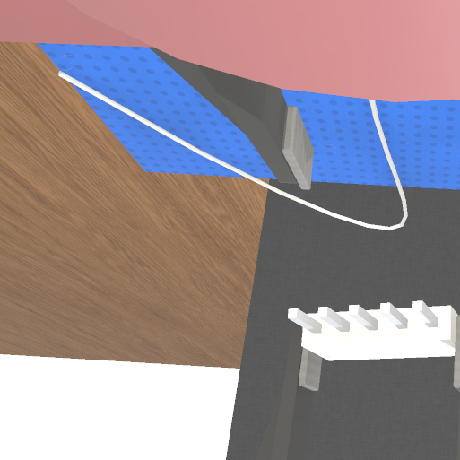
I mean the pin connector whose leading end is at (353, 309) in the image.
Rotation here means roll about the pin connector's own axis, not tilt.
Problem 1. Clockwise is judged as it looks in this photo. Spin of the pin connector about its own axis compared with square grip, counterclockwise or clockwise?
counterclockwise
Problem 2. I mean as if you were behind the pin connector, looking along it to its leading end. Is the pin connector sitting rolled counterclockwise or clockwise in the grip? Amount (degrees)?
2.2° clockwise
